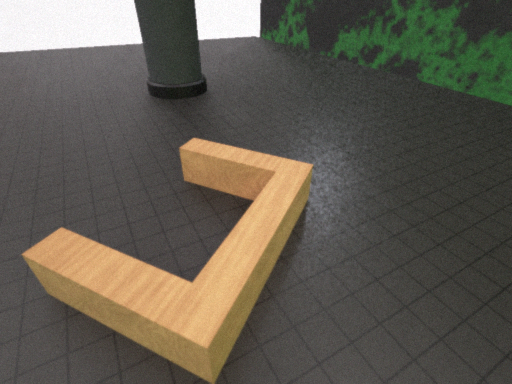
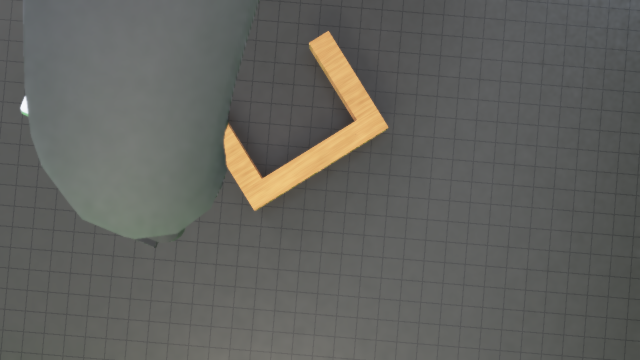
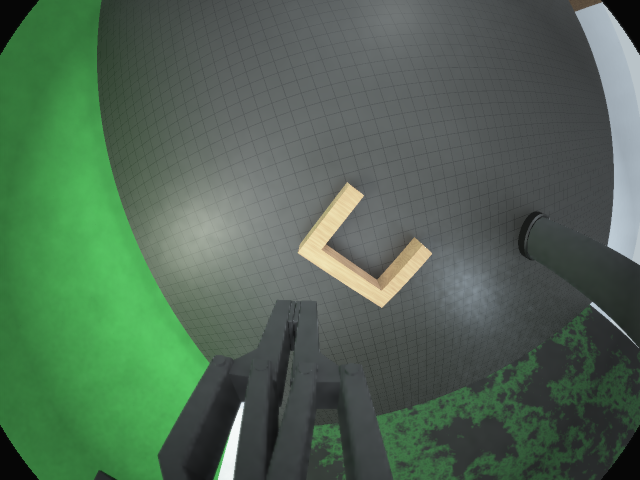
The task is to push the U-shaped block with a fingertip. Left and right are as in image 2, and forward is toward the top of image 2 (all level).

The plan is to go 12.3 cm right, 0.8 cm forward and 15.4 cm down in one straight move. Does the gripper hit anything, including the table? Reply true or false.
false
